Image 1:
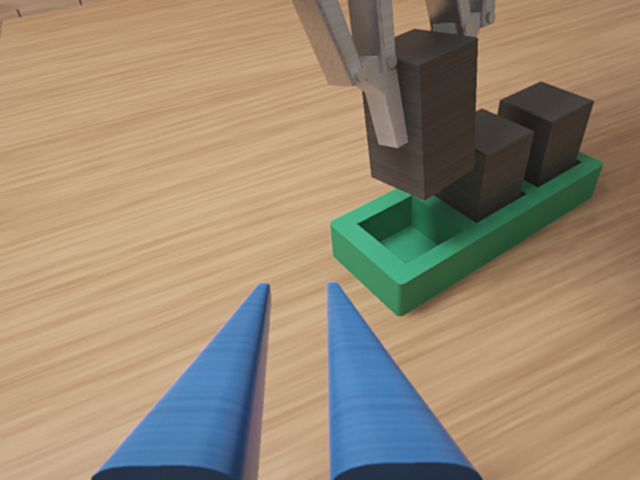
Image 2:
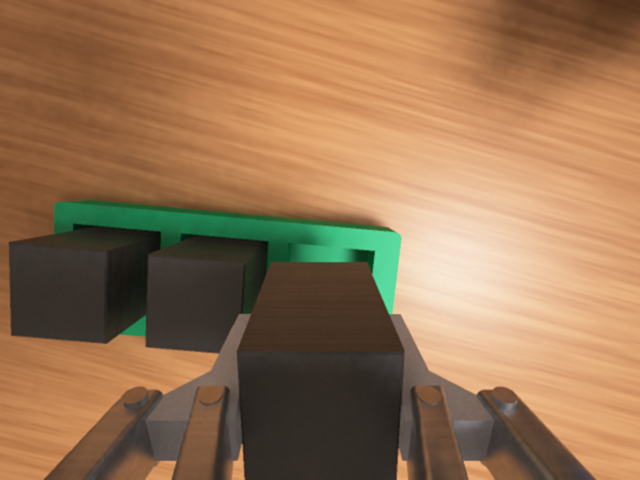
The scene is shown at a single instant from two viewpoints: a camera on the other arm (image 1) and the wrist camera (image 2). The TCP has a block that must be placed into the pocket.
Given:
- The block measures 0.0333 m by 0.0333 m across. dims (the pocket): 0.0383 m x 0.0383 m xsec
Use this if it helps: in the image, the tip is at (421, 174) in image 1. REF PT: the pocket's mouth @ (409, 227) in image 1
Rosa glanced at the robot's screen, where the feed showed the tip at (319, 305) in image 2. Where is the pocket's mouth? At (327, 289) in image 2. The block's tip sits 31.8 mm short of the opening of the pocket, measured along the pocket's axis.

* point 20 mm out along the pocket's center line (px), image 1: (410, 195)
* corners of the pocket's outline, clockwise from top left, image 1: (356, 223), (412, 195), (464, 230), (405, 264)
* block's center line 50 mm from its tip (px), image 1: (417, 67)
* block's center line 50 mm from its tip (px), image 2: (320, 395)
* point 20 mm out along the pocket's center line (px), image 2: (328, 302)
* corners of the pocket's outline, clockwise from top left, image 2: (288, 242), (375, 250), (365, 333), (281, 326)
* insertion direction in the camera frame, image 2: [0.00, -0.14, 0.99]
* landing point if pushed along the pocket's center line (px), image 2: (319, 283)
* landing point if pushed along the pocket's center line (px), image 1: (418, 226)
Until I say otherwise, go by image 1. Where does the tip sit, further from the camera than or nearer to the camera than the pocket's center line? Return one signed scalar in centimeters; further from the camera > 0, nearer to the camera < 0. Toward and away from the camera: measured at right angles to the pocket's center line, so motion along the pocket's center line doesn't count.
0.10
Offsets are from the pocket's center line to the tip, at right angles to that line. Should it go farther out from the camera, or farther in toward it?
Farther in toward the camera, 1.0 mm.
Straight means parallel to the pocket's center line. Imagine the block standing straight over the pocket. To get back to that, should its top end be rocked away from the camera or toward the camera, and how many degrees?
Toward the camera, 4 degrees.
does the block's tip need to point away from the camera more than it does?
yes
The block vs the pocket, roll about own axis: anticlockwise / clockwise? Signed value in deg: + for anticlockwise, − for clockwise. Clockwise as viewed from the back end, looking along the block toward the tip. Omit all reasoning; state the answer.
5
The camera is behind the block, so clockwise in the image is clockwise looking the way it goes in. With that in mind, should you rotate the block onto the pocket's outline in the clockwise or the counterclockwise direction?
Rotate it in the clockwise direction.
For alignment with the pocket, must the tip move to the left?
yes
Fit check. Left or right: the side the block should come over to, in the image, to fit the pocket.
Left
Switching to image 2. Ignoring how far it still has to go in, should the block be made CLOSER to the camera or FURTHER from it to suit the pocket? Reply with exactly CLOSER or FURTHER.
FURTHER
